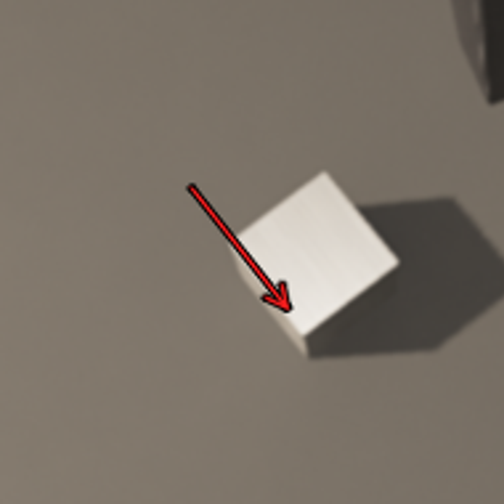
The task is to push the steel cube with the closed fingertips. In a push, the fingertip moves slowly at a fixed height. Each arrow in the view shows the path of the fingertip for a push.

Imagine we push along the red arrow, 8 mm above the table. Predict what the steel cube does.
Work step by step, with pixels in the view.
The push goes from (191, 187) to (286, 307).
In the view, it goes mostly down.
The center of mass is at (316, 268). Projected to the push's height, it's at (317, 276).
The push's line passes left of the center of mass.
Pushing down, left of the center of mass, turns it counterclockwise.
Answer: It slides, and turns counterclockwise by about 45° (seen from above).
